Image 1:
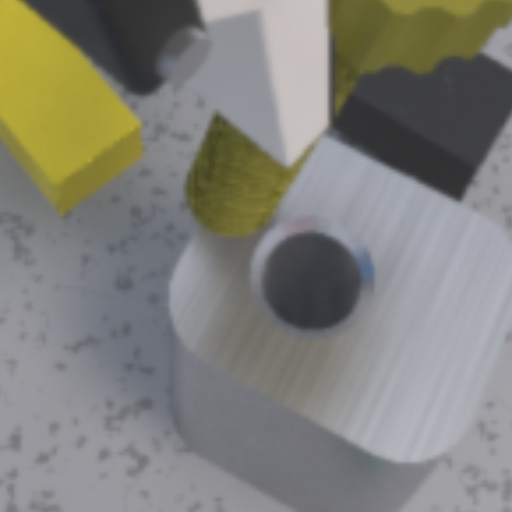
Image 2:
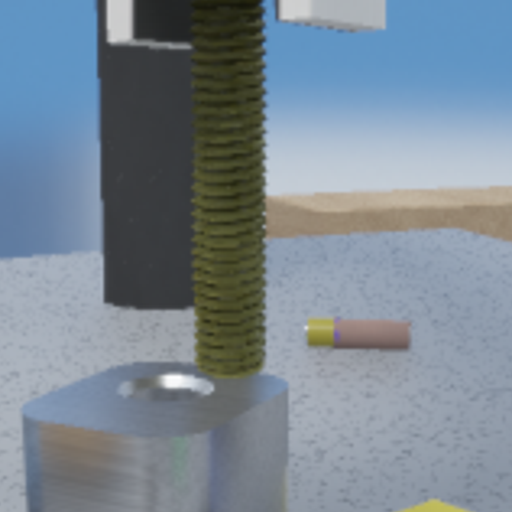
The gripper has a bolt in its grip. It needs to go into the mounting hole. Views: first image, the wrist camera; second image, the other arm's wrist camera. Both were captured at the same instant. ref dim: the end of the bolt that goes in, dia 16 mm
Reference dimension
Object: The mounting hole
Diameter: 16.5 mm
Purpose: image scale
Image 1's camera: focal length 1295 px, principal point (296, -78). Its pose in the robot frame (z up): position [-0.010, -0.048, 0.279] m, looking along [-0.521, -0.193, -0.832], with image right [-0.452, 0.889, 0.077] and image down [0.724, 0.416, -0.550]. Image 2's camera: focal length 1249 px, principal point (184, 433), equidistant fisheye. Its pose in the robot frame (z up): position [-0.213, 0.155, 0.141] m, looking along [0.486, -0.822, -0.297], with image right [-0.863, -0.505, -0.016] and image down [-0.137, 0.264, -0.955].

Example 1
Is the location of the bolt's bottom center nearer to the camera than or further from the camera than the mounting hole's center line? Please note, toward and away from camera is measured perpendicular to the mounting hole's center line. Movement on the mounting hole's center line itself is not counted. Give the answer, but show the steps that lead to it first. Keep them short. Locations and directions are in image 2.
Image 2: bottom at (230, 365), mounting hole at (166, 387)
Image 1: bottom at (230, 193), mounting hole at (312, 276)
Let g be the gap along the axis, d the offset away from image 2's camera, and s the offset to the right in image 2
s ≈ 13.9 mm
In image 2 it looks 4.6 mm out along the axis: 0.97 g + 0.26 d - 0.01 s = 4.6
In image 1 it looks -16.8 mm across the axis (right is positive): -0.95 d - 0.31 s = -16.8
Solving: g = 1.4 mm, d = 13.1 mm
Final answer: Further
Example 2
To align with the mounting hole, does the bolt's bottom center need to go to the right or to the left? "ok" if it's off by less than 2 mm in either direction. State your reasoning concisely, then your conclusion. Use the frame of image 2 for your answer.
Bottom at (230, 365), mounting hole at (166, 387)
Gap along the axis ≈ 1.3 mm
Pushed straight in, it lands at (230, 371)
Its miss has a component of 64.4 px to the right
Scale that way ≈ 4.63 px/mm
Offset = 64.4 / 4.63 = 13.9 mm
Final answer: Left
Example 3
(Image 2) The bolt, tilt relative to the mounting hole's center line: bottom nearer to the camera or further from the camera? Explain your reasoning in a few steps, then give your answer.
If it were straight, the bolt would be seen about 76° from end-on
It's seen about 66° from end-on
Its upper end leans 76 - 66 = 10° nearer to the camera, so its bottom points further from the camera
Final answer: Further
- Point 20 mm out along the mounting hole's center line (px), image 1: (324, 233)
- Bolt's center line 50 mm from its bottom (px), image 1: (303, 55)
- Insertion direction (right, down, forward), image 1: [-0.08, 0.55, 0.83]
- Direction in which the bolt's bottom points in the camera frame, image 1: [-0.24, 0.54, 0.80]
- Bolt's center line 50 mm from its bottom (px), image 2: (229, 142)
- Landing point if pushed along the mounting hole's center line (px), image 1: (229, 196)
